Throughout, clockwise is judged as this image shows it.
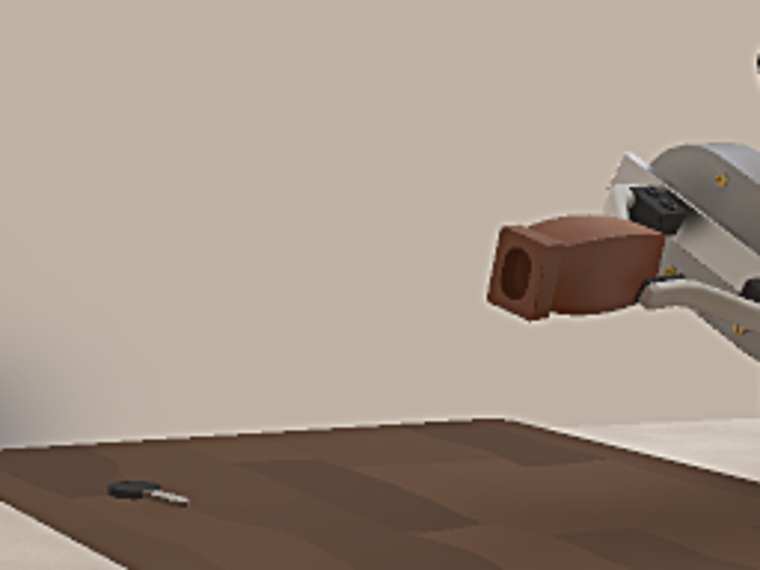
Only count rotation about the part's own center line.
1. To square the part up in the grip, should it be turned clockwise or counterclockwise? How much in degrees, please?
17° clockwise
